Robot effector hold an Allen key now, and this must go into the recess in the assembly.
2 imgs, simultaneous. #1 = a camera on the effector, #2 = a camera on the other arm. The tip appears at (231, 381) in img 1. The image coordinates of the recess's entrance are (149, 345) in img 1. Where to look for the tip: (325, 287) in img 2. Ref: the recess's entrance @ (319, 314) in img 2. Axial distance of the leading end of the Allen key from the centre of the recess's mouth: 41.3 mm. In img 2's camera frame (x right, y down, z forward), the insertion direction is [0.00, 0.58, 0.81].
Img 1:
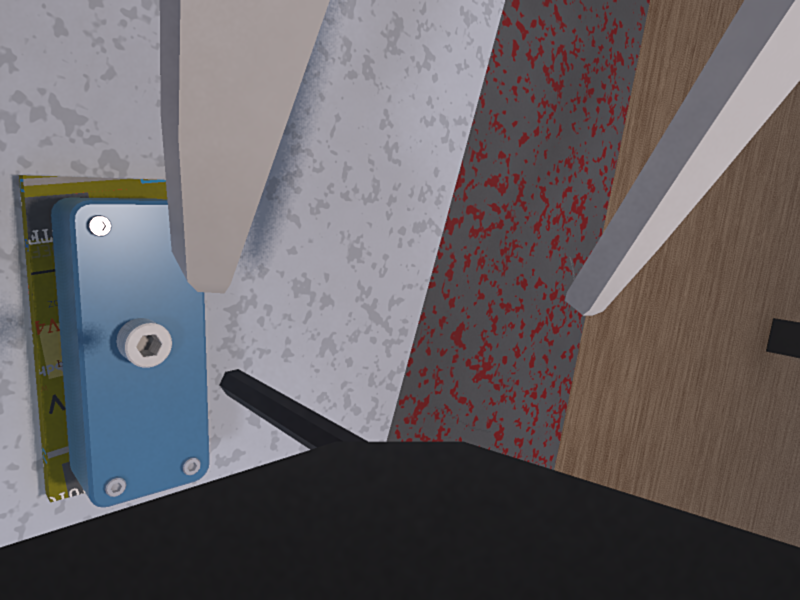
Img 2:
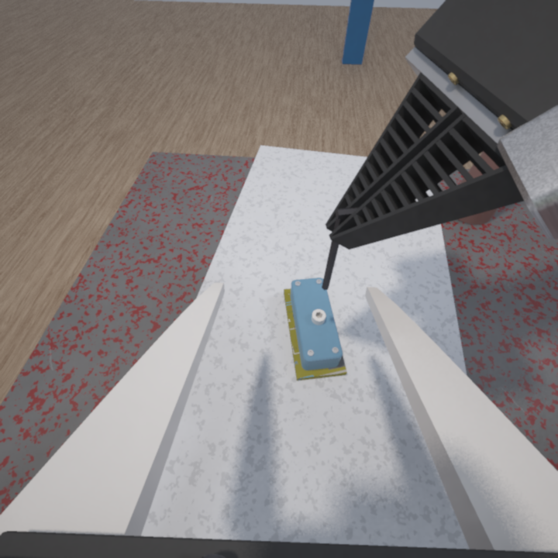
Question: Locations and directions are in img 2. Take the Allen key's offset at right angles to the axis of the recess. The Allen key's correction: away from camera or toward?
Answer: Away from the camera.
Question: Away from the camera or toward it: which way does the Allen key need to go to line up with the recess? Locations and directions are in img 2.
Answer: away
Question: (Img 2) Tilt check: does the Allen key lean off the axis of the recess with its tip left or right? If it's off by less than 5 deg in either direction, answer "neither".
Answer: neither
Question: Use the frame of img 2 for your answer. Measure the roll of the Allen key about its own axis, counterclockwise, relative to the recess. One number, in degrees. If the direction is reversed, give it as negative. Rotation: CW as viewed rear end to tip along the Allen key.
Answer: +2
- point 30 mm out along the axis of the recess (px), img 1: (200, 379)
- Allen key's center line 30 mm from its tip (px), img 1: (324, 437)
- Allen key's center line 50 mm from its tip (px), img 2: (337, 232)
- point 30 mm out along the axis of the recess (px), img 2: (323, 293)
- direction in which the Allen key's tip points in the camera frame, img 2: [0.00, 0.58, 0.81]
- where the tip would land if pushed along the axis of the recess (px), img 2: (318, 317)
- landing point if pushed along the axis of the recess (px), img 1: (154, 334)
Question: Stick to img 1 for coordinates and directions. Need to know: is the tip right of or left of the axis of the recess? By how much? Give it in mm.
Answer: right, 1.2 mm
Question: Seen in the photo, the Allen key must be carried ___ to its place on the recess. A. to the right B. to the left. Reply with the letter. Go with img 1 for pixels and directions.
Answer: B
